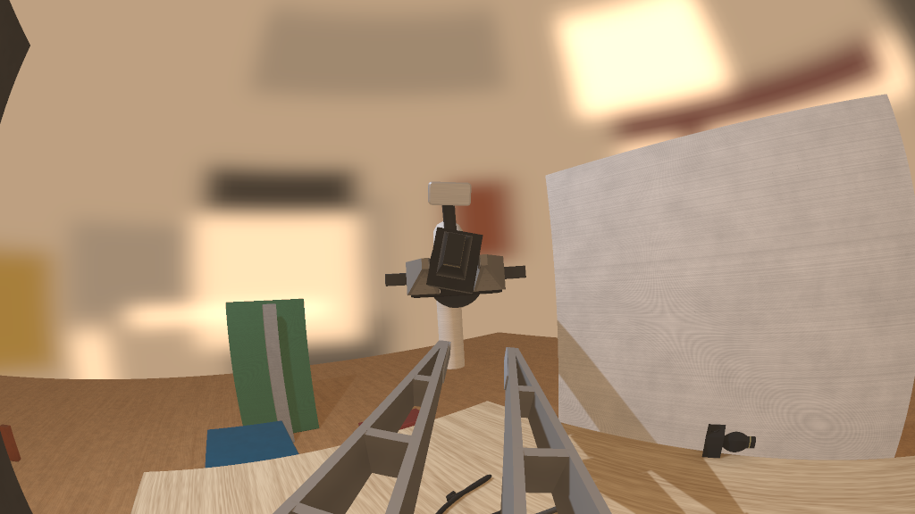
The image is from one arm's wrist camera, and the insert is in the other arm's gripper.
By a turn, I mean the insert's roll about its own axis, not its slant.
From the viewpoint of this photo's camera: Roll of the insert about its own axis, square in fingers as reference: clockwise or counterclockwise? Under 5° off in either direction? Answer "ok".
Clockwise
